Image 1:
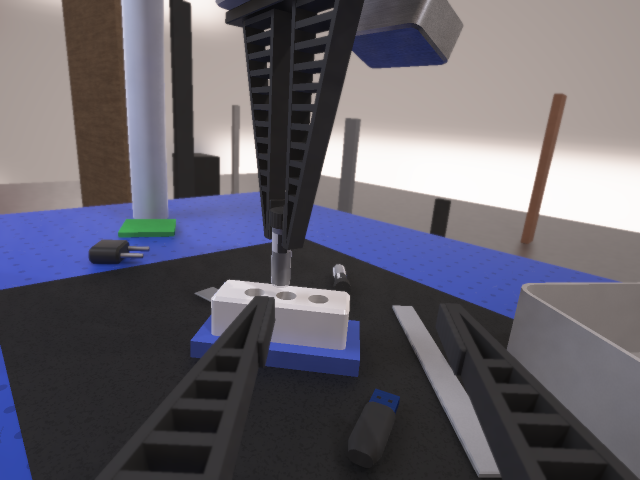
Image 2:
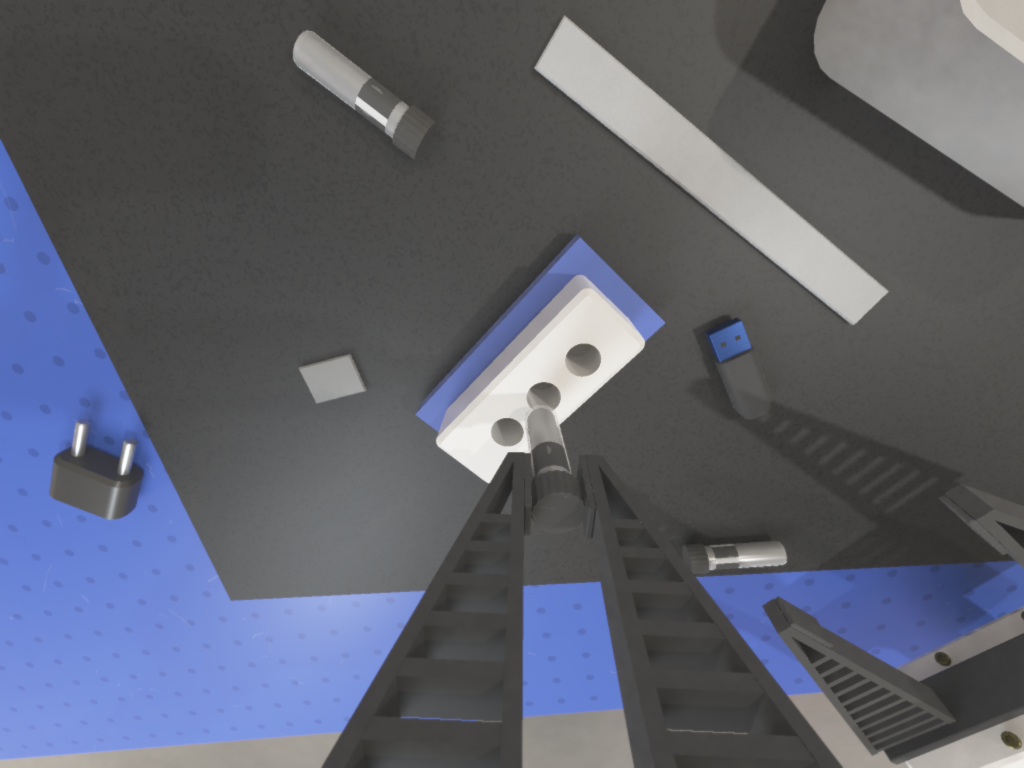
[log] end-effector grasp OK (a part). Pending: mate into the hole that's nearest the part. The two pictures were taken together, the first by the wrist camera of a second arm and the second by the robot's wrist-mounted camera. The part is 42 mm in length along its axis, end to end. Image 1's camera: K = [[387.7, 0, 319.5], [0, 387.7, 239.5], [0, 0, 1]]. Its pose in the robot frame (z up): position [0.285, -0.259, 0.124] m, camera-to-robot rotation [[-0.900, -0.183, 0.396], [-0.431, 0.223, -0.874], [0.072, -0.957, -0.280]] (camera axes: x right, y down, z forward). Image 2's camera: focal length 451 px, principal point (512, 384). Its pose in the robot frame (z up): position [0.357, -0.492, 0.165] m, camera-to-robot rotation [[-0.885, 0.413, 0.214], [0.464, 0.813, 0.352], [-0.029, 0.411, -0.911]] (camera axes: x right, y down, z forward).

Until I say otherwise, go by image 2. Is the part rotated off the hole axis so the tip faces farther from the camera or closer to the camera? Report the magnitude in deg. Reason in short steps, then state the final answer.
Tip at (540, 417)
30 mm back along its center line: (552, 479)
If it were straight, that would be at (544, 474)
The difference has a component of 6.4 px farther from the camera
At about 3.25 px/mm, that's 6.4 / 3.25 = 2.0 mm
Its rear end leans asin(2.0 / 30) = 4° that way, so its tip points closer to the camera
Final answer: Closer, 4°
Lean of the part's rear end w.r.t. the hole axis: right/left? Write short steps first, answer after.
Tip at (540, 417)
30 mm back along its center line: (552, 479)
If it were straight, that would be at (544, 474)
The difference has a component of 7.9 px right
At about 3.93 px/mm, that's 7.9 / 3.93 = 2.0 mm
Its rear end leans asin(2.0 / 30) = 4° that way, so its tip points left
Final answer: Right
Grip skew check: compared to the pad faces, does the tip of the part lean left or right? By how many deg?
Left, 4°
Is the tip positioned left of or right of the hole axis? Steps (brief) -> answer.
Tip at (540, 417), hole at (543, 397)
Gap along the axis ≈ 7.2 mm
Pushed straight in, it lands at (539, 407)
Its miss has a component of 4.4 px left
Scale that way ≈ 3.06 px/mm
Offset = 4.4 / 3.06 = 1.4 mm
Final answer: Left
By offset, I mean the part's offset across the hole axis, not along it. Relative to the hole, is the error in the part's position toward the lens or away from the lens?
Away from the lens
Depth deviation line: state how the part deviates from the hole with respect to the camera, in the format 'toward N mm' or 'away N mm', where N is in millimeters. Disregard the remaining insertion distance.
away 3.3 mm
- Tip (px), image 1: (280, 284)
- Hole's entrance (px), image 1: (286, 295)
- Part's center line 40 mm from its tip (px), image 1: (282, 214)
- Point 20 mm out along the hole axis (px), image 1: (288, 261)
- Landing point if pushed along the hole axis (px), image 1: (280, 296)
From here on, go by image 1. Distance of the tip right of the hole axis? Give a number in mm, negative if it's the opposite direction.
-3.5
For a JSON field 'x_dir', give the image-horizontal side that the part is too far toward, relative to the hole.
left
